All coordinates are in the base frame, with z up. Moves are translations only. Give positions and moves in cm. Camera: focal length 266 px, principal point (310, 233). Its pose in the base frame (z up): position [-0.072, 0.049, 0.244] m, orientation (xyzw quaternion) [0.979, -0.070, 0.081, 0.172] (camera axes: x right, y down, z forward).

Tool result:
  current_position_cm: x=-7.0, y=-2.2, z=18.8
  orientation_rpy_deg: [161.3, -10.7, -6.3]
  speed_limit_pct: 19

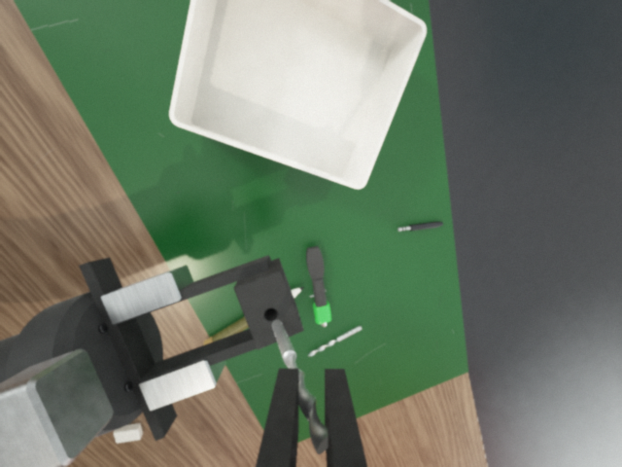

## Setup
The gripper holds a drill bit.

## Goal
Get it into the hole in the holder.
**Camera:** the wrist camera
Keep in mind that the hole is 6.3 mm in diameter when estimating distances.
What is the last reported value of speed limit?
19%

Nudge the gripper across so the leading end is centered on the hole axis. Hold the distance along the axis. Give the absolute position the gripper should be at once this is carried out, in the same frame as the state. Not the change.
x=-7.2, y=-1.8, z=18.7
